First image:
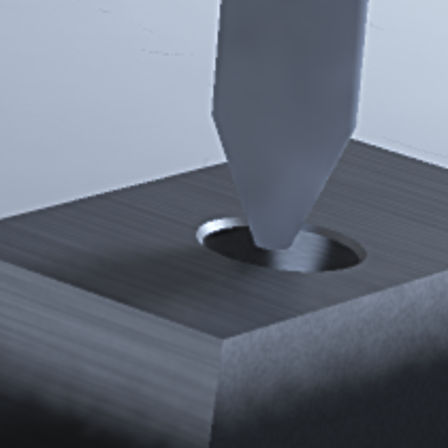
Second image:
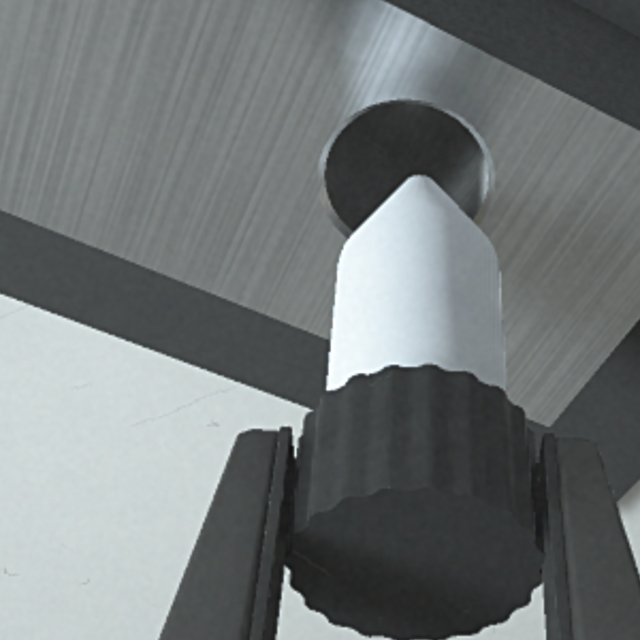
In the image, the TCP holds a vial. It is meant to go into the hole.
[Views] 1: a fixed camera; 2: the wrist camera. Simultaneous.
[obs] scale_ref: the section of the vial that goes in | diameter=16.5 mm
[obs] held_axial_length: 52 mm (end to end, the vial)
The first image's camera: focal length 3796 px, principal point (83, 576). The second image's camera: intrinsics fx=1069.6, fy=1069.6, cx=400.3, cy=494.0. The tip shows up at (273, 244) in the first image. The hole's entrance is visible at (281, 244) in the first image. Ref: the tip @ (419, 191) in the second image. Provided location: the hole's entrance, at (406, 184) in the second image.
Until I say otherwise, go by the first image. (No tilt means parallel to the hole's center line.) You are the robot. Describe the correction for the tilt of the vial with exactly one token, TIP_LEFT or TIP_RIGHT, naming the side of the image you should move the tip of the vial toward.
TIP_LEFT
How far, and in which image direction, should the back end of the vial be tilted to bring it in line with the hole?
3° to the right
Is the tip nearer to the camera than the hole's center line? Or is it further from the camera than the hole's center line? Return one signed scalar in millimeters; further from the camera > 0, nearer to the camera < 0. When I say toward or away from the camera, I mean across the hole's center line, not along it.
-1
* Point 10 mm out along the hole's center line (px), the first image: (292, 160)
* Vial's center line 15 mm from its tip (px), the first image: (284, 117)
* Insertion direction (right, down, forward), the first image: [-0.11, 0.92, 0.38]
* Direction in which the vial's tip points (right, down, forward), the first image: [-0.07, 0.92, 0.38]
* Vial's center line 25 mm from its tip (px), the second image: (417, 341)
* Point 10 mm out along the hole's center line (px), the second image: (403, 235)
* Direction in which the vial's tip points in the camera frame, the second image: [0.02, -0.76, 0.65]
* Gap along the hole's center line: 0 mm
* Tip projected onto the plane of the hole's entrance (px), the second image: (419, 190)
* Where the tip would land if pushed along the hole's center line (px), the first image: (272, 246)
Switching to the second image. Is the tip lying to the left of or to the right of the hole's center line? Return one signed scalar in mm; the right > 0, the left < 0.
+2
